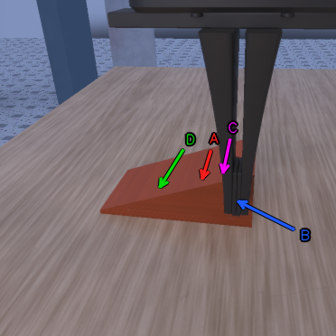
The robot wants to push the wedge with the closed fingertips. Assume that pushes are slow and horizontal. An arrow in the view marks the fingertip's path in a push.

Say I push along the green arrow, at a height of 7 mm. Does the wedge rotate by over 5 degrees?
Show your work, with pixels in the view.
The push goes from (182, 150) to (160, 186).
In the view, it goes mostly down.
The center of mass is at (201, 182). Projected to the push's height, it's at (201, 190).
The push's line passes left of the center of mass.
Pushing down, left of the center of mass, turns it counterclockwise.
Answer: Yes
